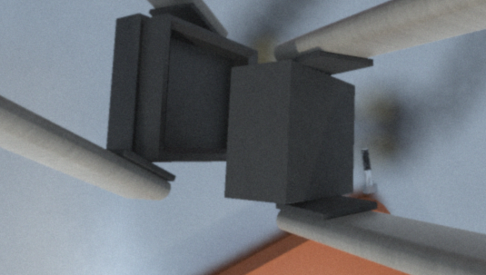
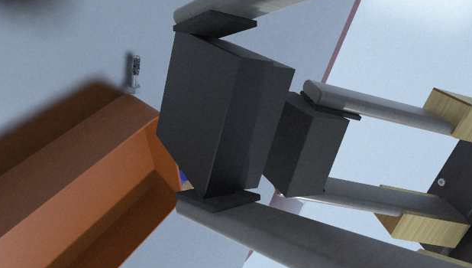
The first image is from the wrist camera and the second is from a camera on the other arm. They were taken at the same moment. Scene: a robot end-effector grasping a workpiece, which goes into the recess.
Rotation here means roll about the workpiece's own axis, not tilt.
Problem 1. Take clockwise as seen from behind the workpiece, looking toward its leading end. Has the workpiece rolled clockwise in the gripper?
Yes
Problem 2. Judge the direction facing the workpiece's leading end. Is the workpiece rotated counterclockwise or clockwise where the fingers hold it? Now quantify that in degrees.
Counterclockwise, 5°
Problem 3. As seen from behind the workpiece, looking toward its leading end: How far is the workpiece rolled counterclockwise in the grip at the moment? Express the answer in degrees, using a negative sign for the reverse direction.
-5
